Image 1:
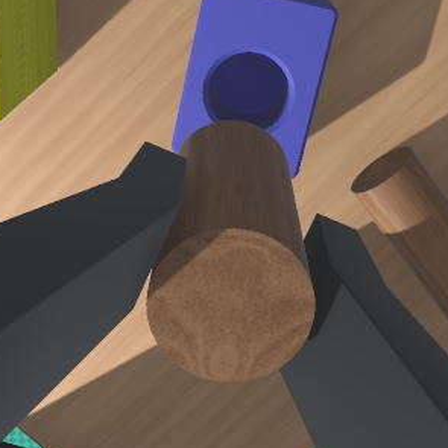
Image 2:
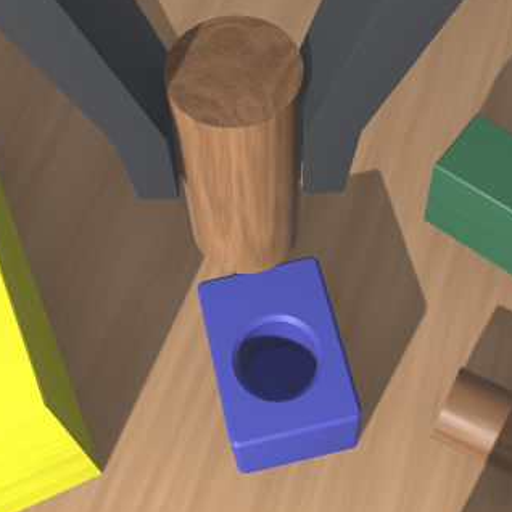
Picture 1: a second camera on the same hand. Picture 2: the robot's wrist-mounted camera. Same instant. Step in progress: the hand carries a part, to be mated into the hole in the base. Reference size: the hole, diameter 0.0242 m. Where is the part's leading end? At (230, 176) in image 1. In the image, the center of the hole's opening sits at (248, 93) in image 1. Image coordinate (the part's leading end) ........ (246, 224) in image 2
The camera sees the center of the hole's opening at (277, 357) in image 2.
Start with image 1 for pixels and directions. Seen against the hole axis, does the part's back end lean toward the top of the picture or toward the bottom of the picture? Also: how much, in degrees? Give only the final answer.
1° down
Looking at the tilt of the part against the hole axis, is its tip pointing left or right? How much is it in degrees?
1° left
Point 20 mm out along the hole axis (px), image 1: (248, 109)
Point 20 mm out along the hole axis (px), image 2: (274, 332)
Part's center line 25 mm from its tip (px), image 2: (241, 167)
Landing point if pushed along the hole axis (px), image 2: (265, 357)
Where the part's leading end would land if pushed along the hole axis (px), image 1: (238, 89)
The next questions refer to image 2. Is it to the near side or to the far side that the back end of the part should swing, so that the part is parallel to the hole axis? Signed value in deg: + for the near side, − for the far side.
-1
